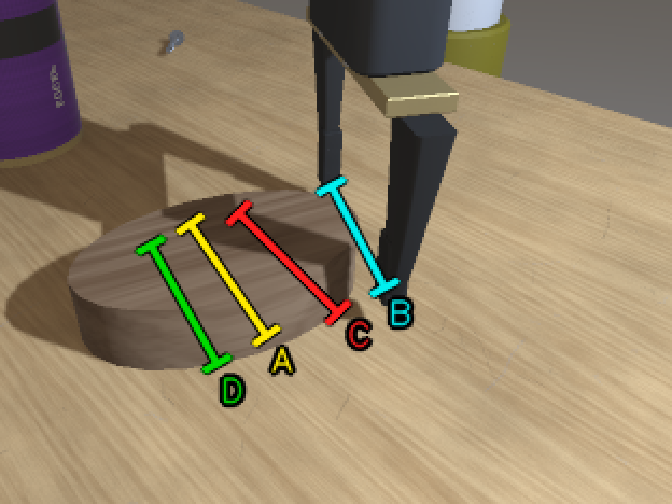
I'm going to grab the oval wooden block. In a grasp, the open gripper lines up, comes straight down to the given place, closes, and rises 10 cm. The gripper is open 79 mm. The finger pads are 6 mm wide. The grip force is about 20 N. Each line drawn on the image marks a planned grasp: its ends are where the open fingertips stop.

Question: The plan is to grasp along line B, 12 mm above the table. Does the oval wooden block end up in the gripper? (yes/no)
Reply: no
